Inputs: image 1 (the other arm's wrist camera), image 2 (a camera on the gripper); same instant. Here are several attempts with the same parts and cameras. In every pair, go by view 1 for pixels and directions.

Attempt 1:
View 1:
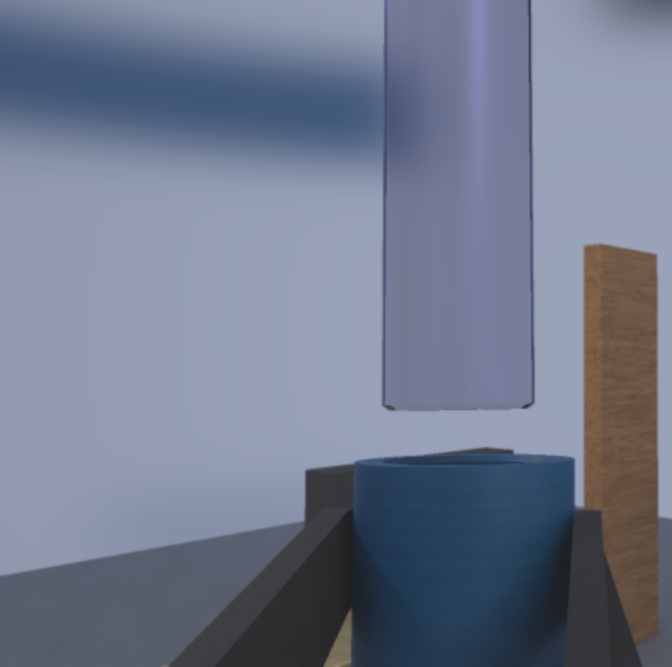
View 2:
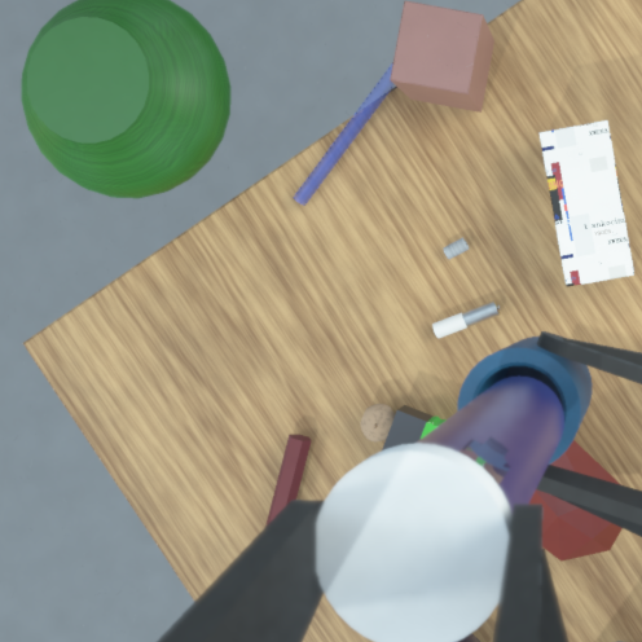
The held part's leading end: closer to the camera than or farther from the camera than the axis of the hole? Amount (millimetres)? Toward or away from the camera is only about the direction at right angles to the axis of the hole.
closer, 2 mm
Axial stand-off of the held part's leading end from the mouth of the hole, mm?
9 mm

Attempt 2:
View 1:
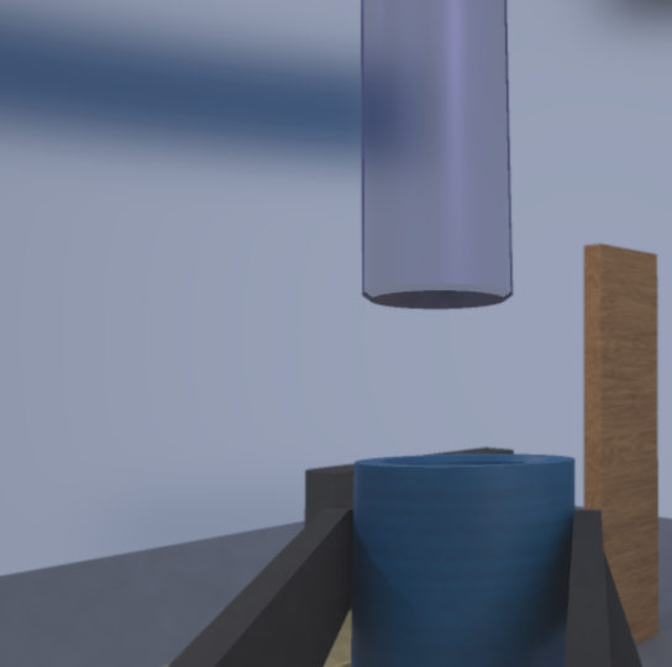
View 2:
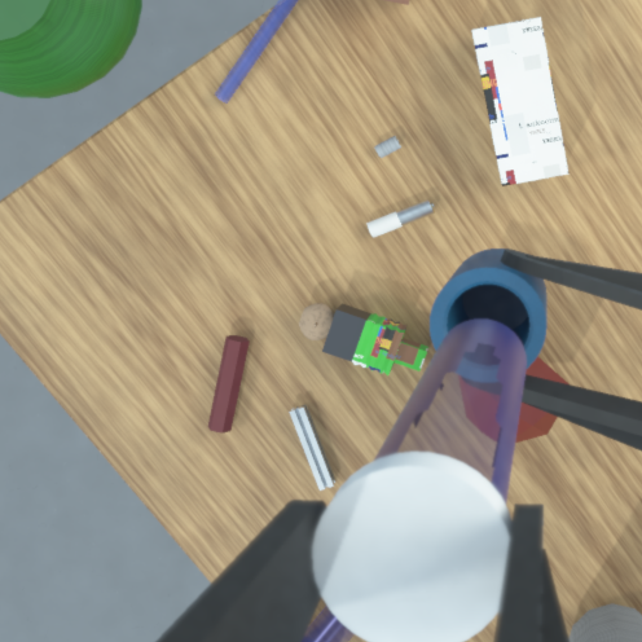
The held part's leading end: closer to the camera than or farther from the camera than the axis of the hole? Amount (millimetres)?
closer, 1 mm
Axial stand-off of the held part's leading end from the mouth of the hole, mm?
30 mm

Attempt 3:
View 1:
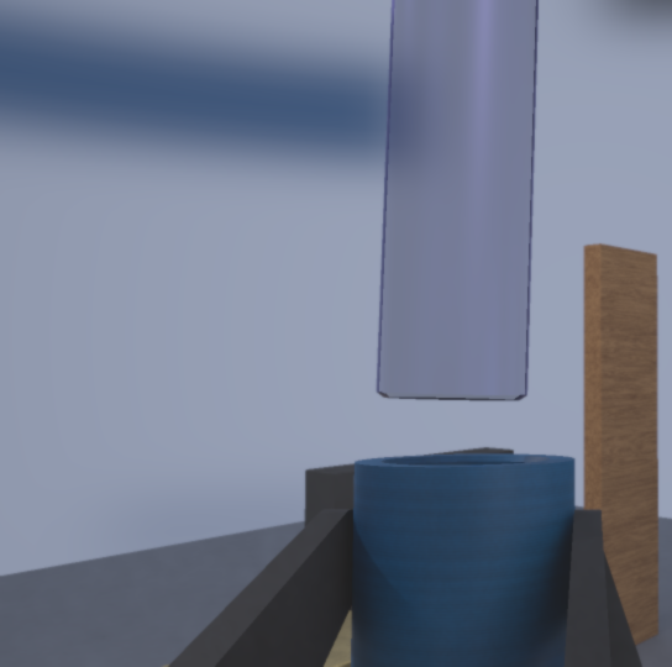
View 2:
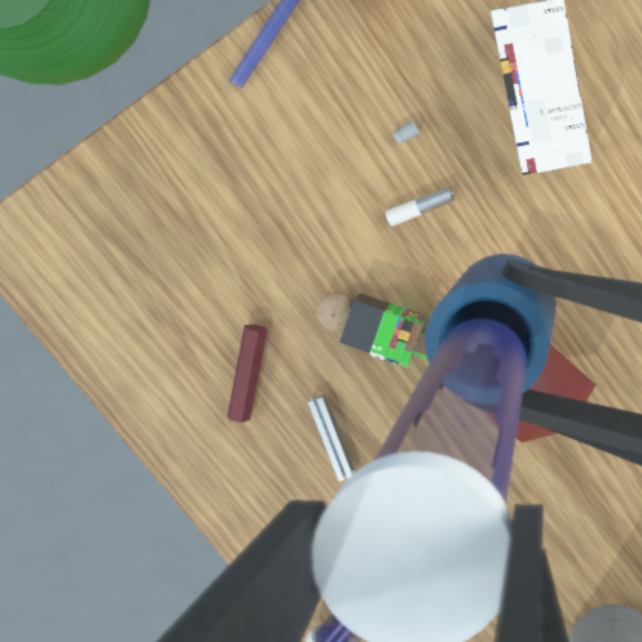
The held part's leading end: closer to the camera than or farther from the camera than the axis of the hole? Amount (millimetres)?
0 mm
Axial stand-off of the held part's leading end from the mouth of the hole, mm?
11 mm
